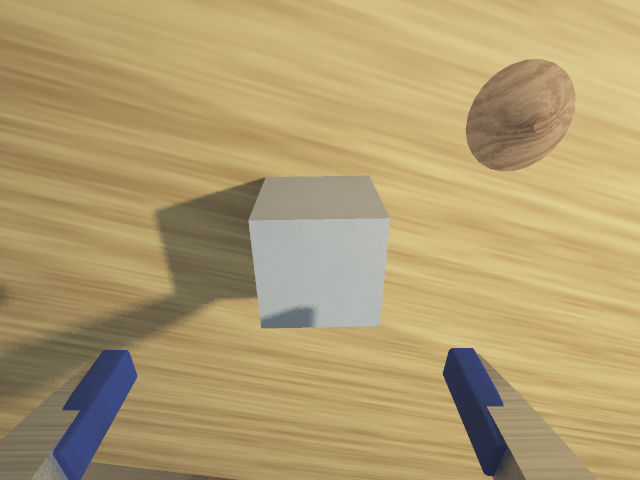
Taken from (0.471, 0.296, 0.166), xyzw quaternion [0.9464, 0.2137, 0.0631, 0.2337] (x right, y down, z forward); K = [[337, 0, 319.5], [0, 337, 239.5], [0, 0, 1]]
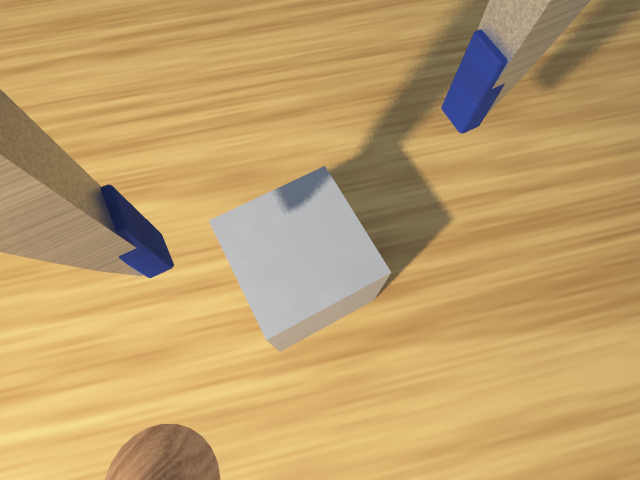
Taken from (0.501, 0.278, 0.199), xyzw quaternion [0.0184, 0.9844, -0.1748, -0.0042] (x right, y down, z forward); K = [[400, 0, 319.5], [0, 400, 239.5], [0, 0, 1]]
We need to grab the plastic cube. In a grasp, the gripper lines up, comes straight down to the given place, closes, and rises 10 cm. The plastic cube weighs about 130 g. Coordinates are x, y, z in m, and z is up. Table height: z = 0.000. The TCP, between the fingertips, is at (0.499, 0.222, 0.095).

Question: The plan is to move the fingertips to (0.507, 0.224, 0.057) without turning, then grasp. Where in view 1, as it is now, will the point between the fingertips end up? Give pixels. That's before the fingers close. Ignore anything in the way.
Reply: (318, 288)

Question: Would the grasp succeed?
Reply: No.
